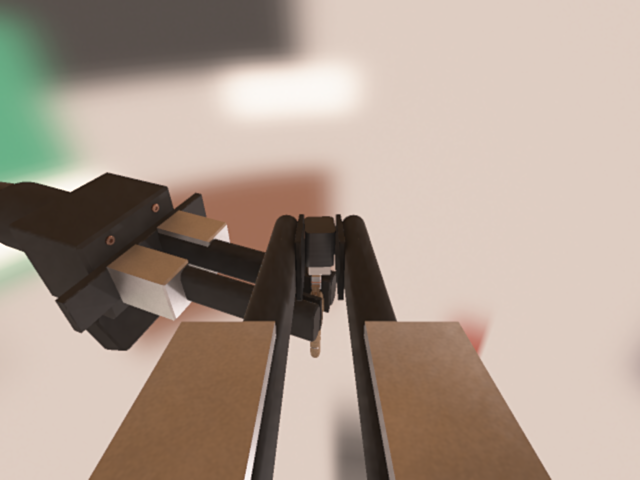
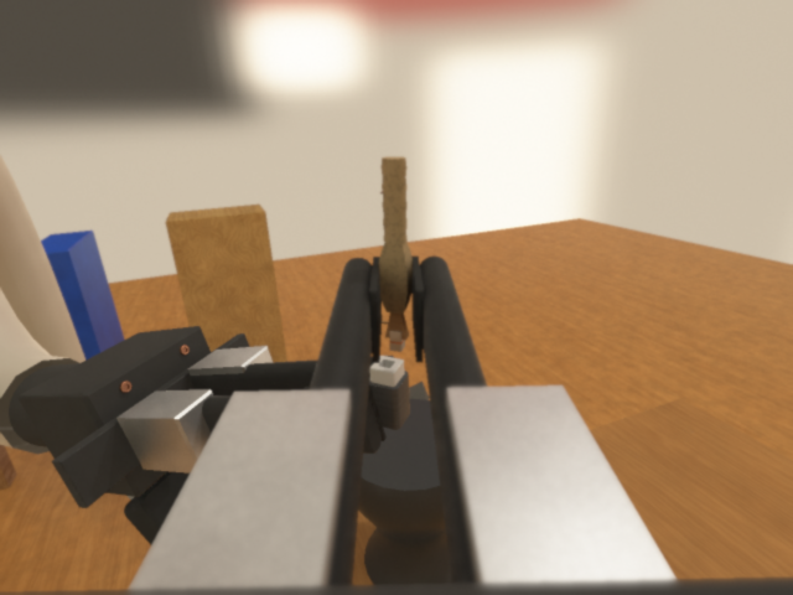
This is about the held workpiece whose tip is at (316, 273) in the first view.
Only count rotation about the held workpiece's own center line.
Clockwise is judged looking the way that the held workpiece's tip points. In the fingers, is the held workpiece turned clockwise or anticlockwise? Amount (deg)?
17.9° clockwise

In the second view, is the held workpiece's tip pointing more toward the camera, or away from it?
away
